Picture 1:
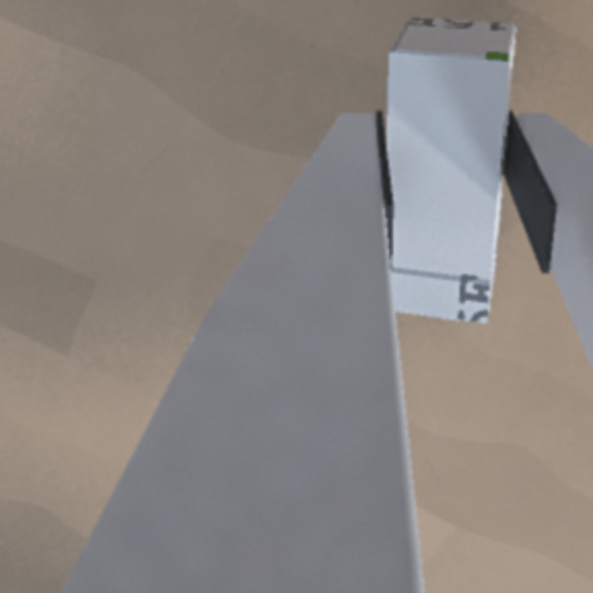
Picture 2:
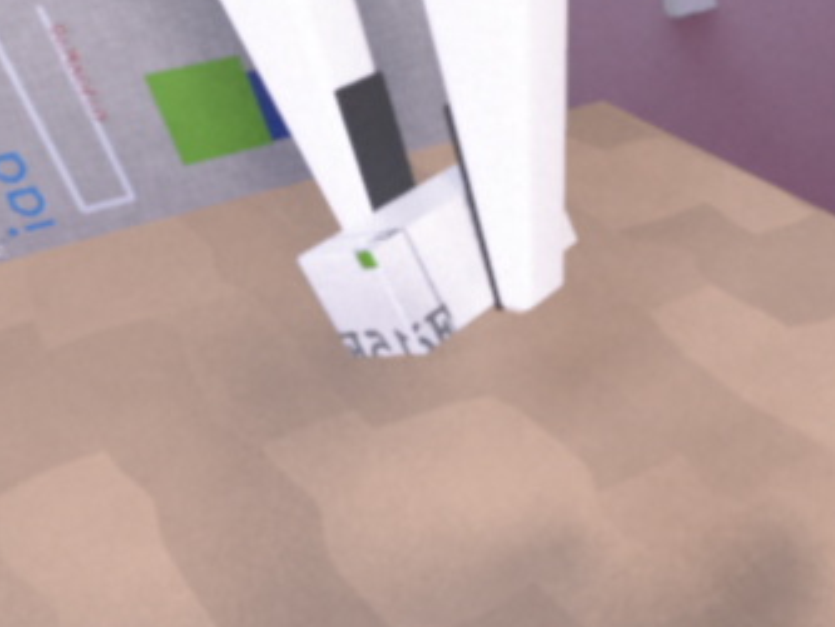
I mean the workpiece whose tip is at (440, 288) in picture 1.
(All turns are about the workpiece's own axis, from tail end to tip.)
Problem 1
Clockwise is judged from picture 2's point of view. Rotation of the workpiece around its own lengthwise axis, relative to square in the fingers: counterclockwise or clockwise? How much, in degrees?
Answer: 14° counterclockwise
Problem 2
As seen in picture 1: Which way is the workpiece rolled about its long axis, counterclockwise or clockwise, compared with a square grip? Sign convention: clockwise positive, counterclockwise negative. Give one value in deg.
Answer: +14
